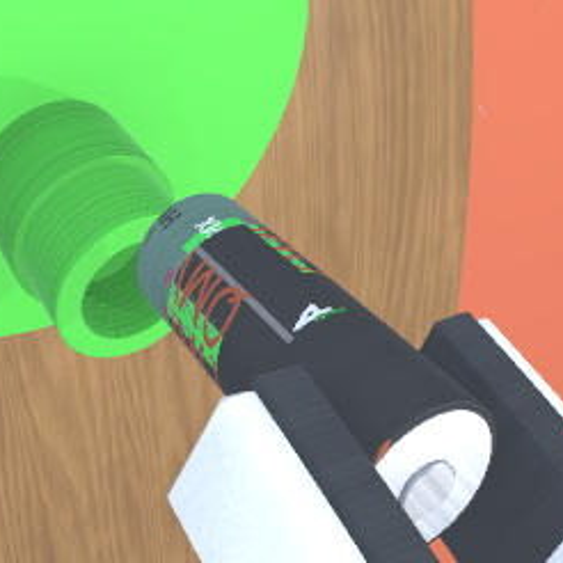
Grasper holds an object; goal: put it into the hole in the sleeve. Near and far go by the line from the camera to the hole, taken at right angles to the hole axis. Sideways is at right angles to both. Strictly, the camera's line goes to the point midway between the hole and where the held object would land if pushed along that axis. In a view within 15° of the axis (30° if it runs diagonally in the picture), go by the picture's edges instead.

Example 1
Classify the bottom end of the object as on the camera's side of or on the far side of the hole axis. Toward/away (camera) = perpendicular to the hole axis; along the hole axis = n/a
camera's side
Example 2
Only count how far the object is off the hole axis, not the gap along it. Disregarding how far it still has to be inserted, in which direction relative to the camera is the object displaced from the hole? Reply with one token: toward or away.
toward
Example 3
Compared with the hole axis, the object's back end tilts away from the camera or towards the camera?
towards
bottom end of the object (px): (194, 253)
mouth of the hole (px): (135, 290)
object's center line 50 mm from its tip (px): (342, 402)
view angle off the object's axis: 34°
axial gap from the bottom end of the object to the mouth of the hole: 16.8 mm
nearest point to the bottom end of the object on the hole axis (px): (173, 344)
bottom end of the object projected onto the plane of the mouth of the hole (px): (151, 202)
